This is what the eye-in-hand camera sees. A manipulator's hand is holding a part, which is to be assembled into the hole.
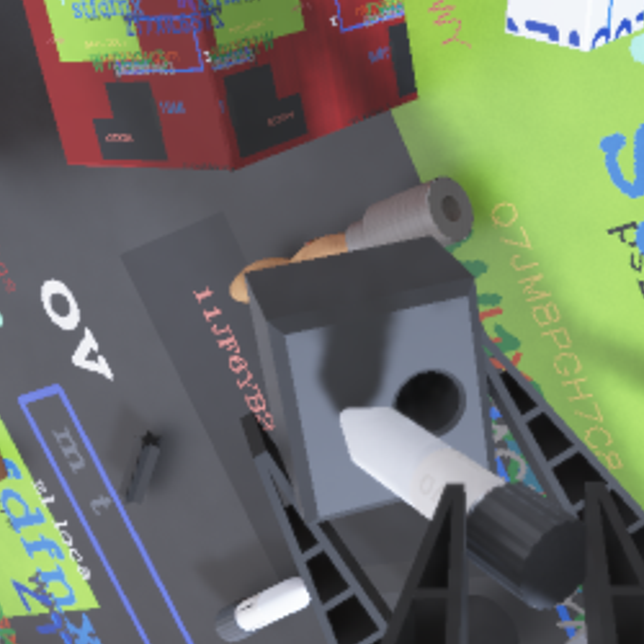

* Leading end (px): (346, 416)
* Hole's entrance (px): (429, 404)
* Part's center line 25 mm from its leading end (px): (432, 476)
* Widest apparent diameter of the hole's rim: 67 px
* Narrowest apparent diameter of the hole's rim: 59 px
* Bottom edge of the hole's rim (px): (430, 434)

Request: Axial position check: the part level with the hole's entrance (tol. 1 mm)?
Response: Yes

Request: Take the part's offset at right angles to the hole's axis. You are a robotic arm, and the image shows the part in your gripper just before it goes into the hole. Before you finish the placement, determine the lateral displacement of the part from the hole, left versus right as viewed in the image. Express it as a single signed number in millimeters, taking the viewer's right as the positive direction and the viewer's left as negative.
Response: -14 mm

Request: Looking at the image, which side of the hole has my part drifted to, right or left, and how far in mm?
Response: Left, 14 mm

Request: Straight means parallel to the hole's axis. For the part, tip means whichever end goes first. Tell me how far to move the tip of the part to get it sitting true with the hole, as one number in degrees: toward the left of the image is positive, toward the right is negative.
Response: -19°

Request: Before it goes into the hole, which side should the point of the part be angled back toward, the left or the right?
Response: It should be angled back toward the right.
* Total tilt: 19°
